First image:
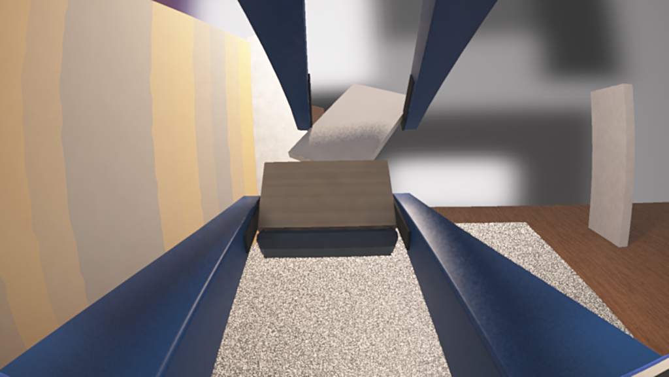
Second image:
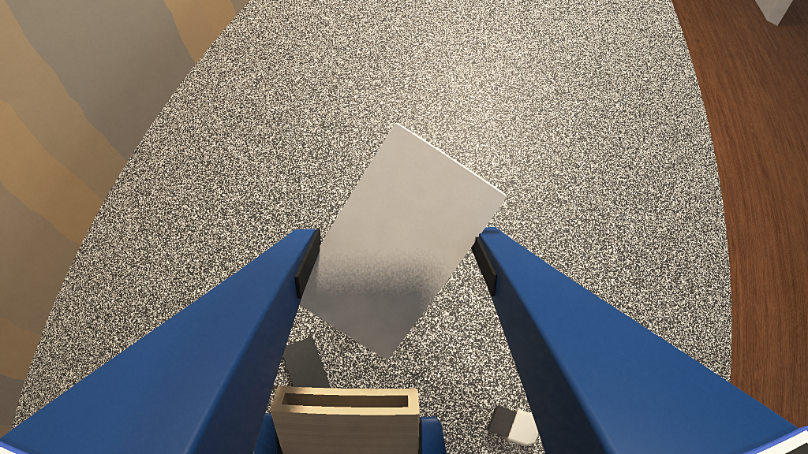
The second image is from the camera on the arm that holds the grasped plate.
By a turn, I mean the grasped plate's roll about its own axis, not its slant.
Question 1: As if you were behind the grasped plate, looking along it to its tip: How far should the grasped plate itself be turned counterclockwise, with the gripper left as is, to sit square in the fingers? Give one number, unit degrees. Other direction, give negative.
9
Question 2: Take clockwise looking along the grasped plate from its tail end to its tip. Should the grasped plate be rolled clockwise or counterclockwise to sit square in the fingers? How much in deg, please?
counterclockwise, 9 degrees
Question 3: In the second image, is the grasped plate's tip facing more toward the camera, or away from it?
away
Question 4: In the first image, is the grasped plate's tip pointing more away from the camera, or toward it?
toward
